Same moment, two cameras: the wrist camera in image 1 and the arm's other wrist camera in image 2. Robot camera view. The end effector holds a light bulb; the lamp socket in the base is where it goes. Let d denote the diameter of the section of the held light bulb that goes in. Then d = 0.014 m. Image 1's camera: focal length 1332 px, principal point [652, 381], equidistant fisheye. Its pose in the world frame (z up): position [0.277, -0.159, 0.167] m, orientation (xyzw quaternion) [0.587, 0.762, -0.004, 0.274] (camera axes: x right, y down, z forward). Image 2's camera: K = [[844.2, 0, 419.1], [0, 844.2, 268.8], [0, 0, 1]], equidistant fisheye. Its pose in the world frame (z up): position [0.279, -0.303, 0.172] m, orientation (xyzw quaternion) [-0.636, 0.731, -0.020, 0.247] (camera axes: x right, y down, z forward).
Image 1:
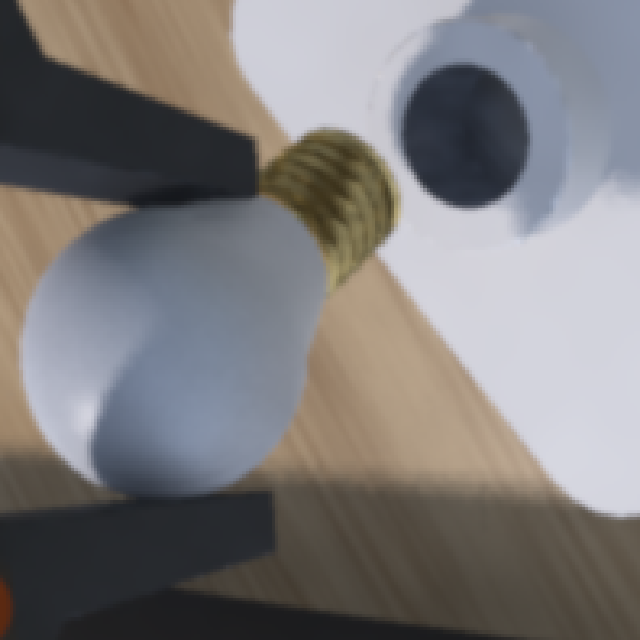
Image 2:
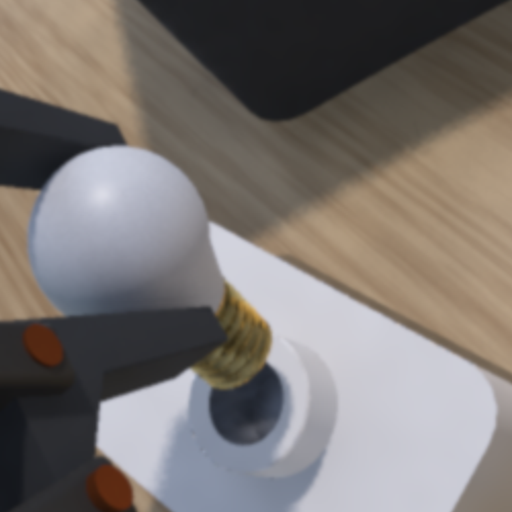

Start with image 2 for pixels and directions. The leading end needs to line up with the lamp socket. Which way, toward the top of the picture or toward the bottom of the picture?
down

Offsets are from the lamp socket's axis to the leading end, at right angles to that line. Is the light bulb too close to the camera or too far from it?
Too close

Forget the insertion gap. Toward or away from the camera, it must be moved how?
Away from the camera

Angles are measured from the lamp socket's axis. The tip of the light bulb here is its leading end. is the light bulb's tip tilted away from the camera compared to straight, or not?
no

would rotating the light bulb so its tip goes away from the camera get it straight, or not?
yes

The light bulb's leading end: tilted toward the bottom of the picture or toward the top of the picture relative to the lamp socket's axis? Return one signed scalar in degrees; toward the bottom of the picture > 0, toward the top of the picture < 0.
18.5
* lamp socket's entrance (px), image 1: [463, 136]
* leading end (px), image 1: [347, 185]
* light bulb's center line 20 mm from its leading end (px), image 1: [229, 292]
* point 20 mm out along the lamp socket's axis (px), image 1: [358, 160]
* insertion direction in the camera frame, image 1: [0.36, -0.27, 0.89]
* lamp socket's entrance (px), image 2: [245, 400]
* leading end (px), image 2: [238, 352]
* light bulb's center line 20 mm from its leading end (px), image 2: [161, 280]
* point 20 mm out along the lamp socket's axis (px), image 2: [172, 382]
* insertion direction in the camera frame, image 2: [0.38, 0.27, 0.89]
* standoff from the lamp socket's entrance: 11.3 mm
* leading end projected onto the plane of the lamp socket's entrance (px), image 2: [275, 365]
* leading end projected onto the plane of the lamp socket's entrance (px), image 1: [405, 170]

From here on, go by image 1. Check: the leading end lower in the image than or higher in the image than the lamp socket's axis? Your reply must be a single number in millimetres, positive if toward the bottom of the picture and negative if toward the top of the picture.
2.1

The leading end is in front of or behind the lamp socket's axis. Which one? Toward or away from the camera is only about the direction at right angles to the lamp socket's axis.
behind

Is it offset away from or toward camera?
Away
